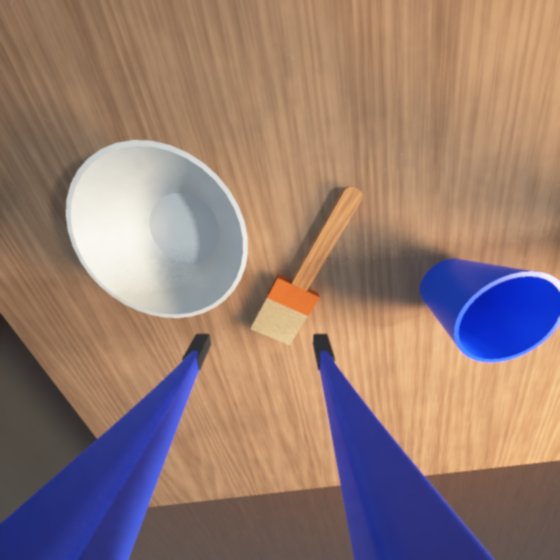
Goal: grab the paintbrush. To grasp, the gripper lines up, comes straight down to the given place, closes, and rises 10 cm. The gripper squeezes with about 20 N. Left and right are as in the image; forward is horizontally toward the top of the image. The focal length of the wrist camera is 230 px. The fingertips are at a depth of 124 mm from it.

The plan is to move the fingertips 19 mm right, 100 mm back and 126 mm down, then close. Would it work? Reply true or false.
false

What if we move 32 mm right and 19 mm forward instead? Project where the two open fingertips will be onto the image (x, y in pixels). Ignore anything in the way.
[268, 308] and [376, 308]

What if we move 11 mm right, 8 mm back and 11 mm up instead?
[228, 365] and [336, 365]

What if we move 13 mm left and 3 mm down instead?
[188, 336] and [288, 336]

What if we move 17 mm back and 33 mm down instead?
[226, 329] and [305, 329]

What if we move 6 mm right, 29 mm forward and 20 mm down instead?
[225, 275] and [321, 275]

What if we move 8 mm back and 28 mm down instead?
[223, 323] and [306, 323]

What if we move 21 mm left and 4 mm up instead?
[169, 343] and [274, 343]

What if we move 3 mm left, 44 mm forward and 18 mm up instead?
[177, 275] and [317, 275]
